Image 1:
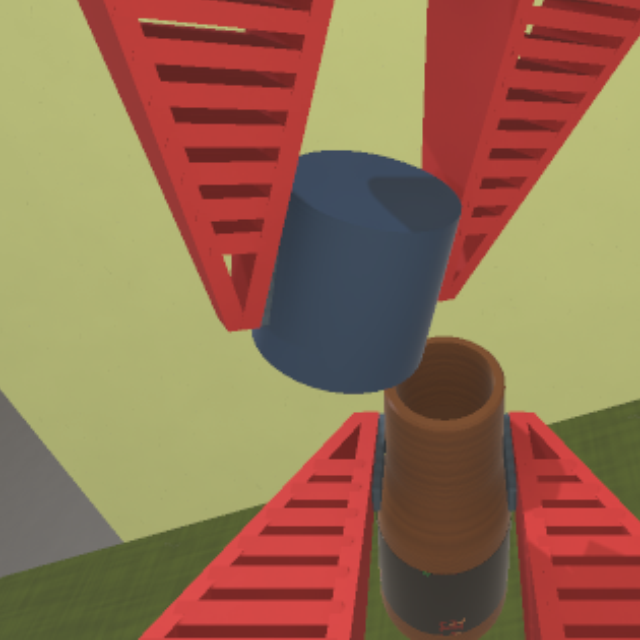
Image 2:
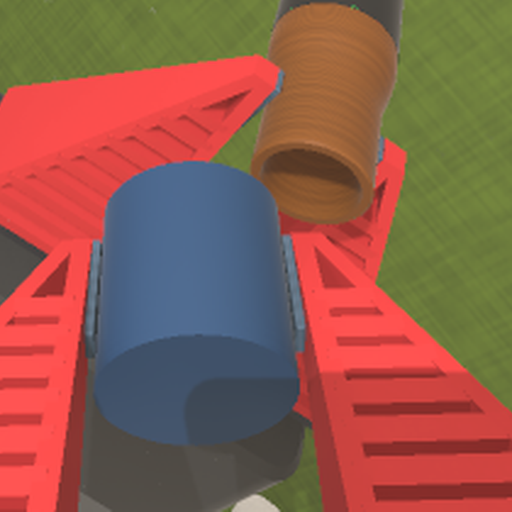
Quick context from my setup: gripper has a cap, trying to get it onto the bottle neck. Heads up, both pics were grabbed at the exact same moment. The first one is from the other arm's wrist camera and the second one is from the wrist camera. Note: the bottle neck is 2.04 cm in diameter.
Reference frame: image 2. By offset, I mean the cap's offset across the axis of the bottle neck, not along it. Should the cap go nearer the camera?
No
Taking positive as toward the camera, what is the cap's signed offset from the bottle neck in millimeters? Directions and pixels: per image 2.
+2.5 mm
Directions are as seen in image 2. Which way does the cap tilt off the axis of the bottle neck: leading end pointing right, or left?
Left
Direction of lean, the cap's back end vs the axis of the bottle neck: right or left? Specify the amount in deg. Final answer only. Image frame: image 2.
16° right
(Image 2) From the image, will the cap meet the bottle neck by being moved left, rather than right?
No
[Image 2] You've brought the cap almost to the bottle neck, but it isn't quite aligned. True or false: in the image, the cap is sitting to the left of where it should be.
True
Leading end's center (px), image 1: (338, 335)
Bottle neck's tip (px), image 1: (444, 378)
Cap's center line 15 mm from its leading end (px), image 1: (359, 248)
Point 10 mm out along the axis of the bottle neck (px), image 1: (444, 331)
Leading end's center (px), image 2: (191, 217)
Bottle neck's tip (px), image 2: (310, 184)
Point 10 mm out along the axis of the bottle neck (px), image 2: (301, 239)
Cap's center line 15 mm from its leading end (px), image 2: (194, 315)
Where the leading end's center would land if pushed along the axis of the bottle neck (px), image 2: (212, 145)
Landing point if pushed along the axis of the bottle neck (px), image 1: (342, 402)
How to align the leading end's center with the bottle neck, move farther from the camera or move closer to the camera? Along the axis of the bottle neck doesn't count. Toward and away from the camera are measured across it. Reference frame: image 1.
Farther
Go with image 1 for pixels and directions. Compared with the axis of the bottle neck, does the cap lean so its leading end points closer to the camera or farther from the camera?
Closer
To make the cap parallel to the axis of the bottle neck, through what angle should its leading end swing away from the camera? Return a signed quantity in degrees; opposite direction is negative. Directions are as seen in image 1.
8
